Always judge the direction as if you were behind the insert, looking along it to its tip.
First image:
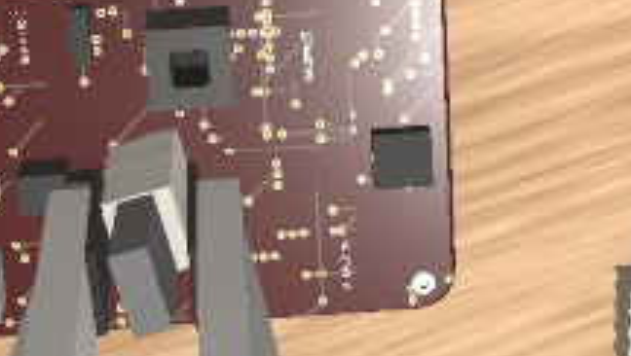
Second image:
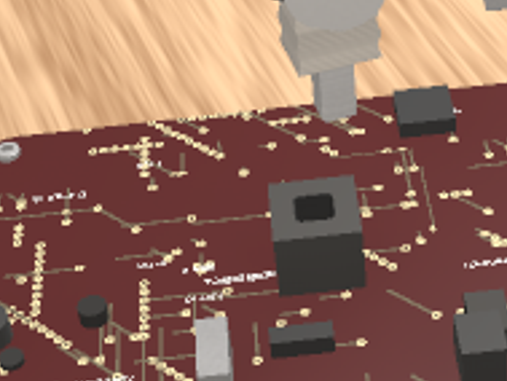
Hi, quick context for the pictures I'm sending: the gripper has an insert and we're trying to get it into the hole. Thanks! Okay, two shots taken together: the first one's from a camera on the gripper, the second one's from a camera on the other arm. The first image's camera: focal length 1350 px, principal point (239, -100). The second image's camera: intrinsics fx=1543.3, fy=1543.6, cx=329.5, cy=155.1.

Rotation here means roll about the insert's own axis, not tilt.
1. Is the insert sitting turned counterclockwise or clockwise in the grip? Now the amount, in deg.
Counterclockwise, 12°
